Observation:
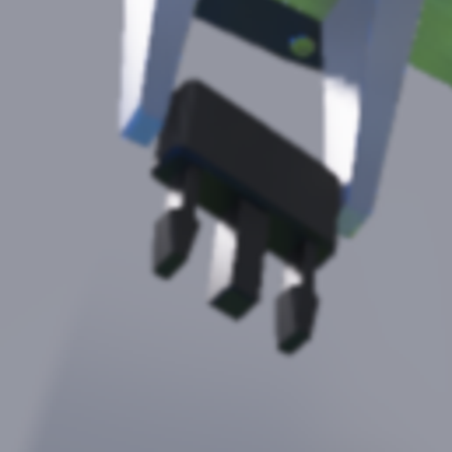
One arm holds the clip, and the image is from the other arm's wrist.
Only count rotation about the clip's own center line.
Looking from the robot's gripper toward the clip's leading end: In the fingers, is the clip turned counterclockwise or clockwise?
counterclockwise
